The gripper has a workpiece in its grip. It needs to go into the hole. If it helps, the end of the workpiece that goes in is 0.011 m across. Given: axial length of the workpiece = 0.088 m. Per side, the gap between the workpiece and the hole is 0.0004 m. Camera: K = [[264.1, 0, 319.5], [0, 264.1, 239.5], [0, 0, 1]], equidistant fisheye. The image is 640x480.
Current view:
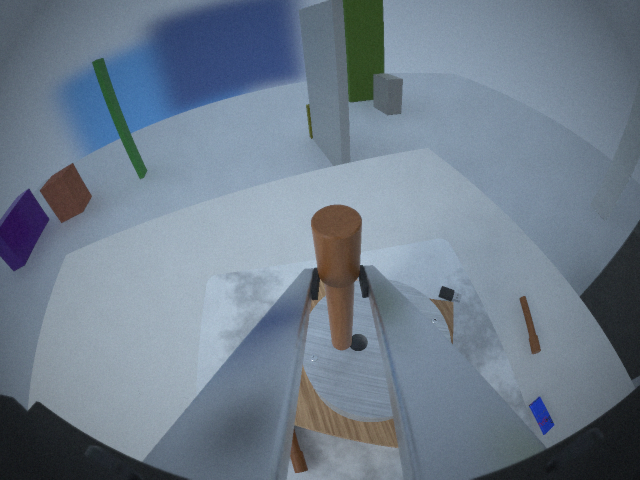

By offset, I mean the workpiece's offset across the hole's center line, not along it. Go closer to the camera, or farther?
Farther.

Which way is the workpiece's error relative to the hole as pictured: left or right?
Left

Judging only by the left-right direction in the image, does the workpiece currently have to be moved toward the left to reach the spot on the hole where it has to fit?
No
